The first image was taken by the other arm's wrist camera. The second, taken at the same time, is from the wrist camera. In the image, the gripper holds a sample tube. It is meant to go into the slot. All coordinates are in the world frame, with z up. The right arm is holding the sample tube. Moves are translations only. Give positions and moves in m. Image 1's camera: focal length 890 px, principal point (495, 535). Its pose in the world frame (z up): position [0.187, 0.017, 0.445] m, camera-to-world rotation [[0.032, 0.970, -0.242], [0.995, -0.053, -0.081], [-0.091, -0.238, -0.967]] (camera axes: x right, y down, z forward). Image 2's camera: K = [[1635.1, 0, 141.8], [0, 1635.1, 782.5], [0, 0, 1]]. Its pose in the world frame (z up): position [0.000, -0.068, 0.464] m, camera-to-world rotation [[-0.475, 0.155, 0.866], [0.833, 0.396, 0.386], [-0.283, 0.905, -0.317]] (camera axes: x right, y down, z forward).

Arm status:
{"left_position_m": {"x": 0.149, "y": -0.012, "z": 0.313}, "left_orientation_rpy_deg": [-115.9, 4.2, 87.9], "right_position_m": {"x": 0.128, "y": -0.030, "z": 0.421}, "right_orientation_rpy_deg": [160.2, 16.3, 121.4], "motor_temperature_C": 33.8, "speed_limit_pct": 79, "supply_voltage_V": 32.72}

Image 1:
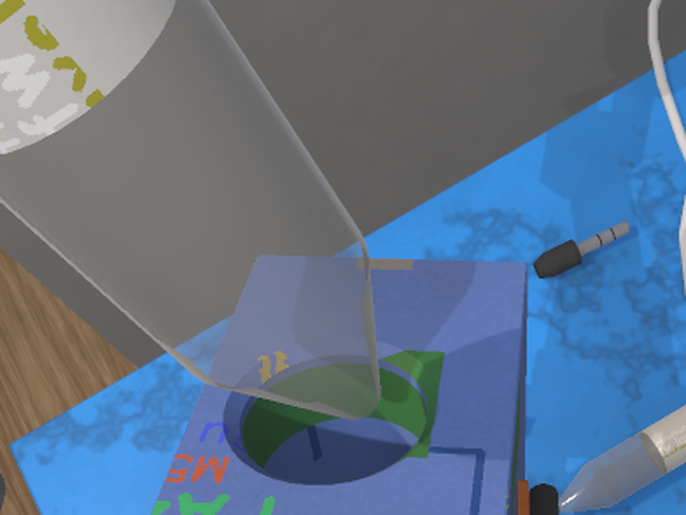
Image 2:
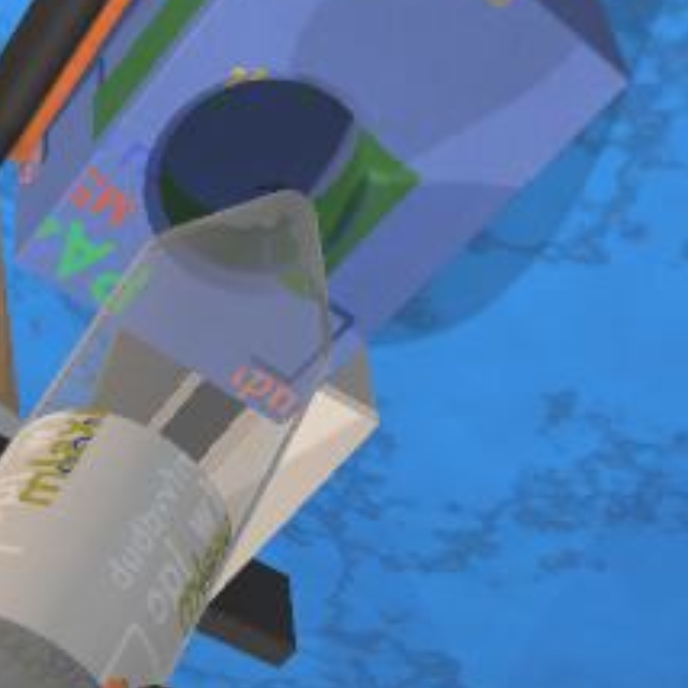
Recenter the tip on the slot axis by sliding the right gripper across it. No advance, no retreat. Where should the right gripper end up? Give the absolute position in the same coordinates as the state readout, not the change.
{"x": 0.128, "y": -0.034, "z": 0.421}
